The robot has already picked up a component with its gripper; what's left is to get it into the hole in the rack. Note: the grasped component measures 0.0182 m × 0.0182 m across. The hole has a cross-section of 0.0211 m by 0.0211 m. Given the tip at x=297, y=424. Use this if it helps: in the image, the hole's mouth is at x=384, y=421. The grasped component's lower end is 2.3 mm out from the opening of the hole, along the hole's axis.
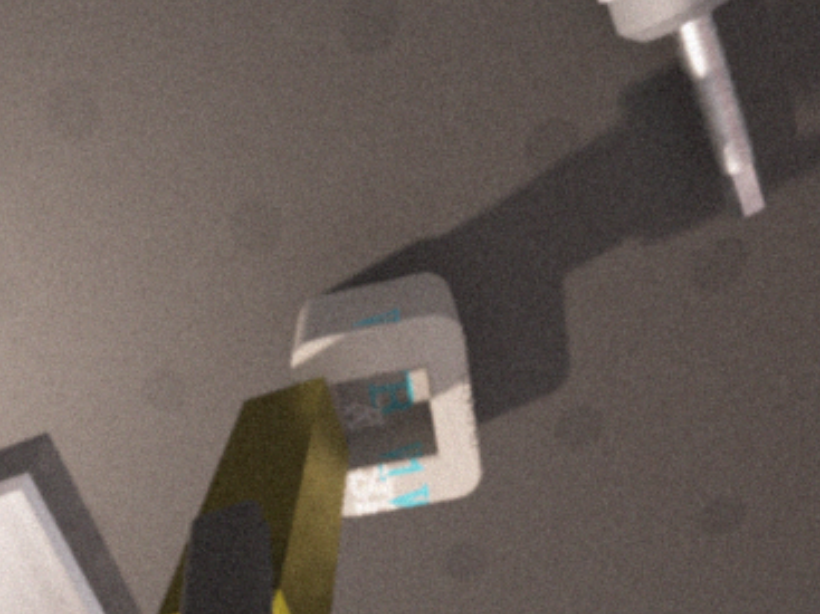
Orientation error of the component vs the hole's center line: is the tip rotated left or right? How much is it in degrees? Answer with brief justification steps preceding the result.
Tip at x=297, y=424
30 mm back along its center line: x=283, y=482
If it were straight, that would be at x=289, y=487
The difference has a component of 6.3 px left
At about 5.2 px/mm, that's 6.3 / 5.2 = 1.2 mm
Its rear end leans asin(1.2 / 30) = 2° that way, so its tip points right
Answer: right, 2 degrees

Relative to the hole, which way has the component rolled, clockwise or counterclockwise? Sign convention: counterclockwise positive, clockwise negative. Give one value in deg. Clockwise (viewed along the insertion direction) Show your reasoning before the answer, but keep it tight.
Across its tip, its midline runs from x=263, y=435 to x=333, y=414
Matched to the hole, that would run from x=261, y=431 to x=334, y=418
So it's rolled about 6° counterclockwise
Answer: 6

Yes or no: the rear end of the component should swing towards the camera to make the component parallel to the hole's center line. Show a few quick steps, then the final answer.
If it were straight, the component would be seen about 23° from end-on
It's seen about 22° from end-on
Its rear end leans 23 - 22 = 1° towards the camera, so its tip points away from the camera
Answer: no

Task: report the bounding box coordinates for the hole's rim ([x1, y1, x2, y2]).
[327, 366, 439, 472]

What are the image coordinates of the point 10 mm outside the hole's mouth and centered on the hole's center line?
x=385, y=440

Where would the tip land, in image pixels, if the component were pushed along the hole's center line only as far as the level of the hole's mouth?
x=298, y=420
